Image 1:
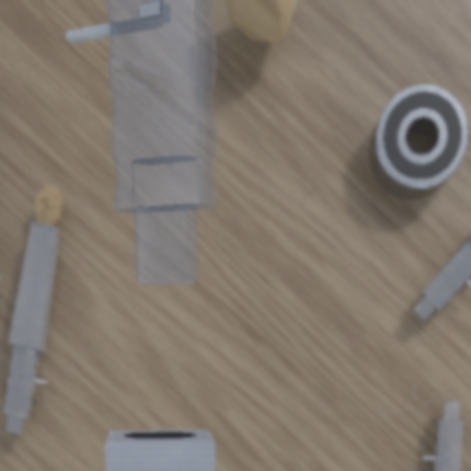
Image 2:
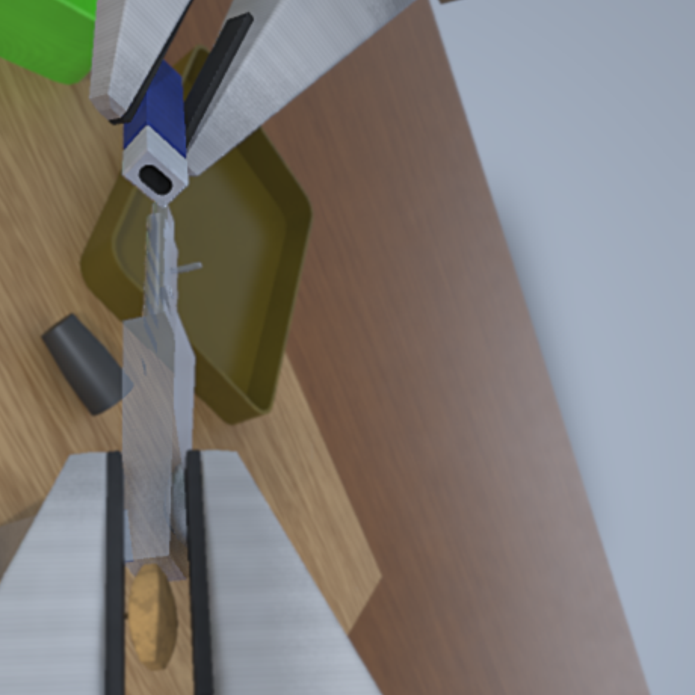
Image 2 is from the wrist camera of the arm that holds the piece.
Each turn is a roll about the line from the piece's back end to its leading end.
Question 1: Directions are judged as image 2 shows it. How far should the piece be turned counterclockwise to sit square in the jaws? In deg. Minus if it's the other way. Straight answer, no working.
-17.6
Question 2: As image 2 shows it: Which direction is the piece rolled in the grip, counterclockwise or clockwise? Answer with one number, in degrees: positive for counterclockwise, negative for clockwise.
17.6
